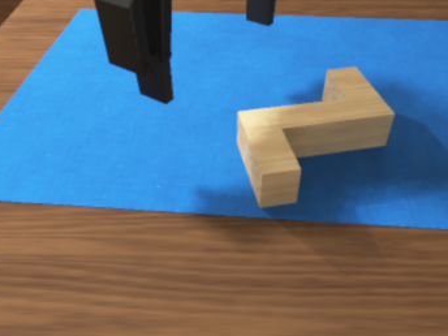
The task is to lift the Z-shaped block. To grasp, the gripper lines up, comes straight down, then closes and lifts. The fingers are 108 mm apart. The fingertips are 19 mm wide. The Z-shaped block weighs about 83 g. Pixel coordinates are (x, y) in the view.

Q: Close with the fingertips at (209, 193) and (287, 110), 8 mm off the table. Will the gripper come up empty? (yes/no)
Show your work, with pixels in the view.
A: Way in: clear.
The fingers overlap it by 22 mm from their tips.
They meet a corner or a slope.
That's too steep for friction to hold.
Answer: yes
